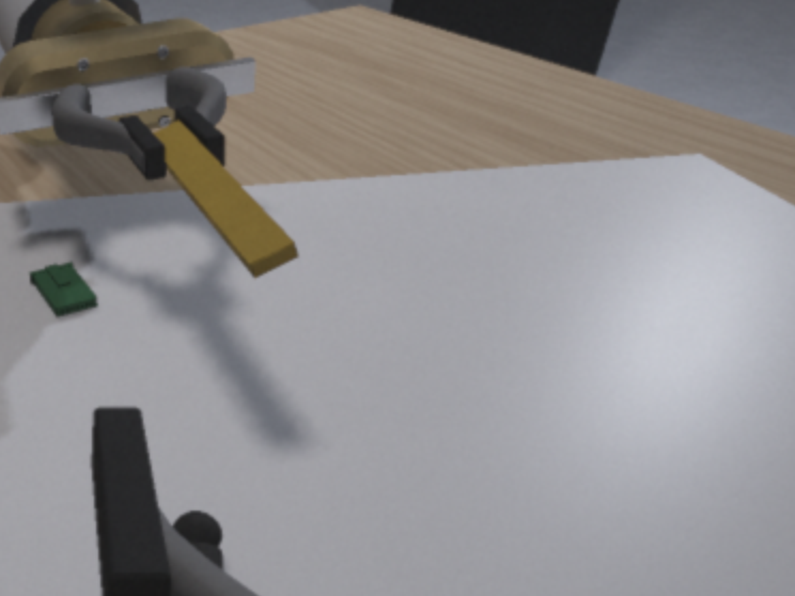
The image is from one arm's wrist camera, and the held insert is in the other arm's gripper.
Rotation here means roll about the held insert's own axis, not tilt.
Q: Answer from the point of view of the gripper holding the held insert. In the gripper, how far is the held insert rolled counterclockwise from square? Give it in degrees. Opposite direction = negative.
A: -19
